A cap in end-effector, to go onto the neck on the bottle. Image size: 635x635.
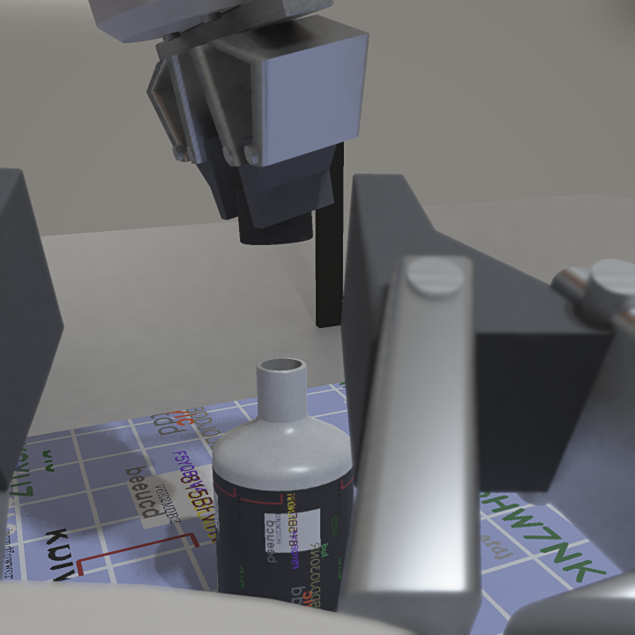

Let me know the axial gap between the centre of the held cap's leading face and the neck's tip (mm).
36.9
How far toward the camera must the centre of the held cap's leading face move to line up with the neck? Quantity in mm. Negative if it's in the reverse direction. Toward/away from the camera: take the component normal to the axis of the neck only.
0.8
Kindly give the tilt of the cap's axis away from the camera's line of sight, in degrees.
83
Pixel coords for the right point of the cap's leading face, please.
(313, 237)
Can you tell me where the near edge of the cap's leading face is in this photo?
(276, 244)
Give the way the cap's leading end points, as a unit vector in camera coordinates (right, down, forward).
[0.06, 0.97, 0.23]
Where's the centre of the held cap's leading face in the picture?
(276, 239)
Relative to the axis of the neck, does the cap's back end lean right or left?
left
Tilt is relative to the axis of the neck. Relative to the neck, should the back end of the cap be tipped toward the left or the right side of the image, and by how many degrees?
Toward the right side, 3 degrees
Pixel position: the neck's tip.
(281, 364)
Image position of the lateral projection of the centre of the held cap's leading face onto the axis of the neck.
(278, 240)
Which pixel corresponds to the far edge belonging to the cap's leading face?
(276, 235)
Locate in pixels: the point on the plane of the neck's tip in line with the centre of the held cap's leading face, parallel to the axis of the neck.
(280, 363)
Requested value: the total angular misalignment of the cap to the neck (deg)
3
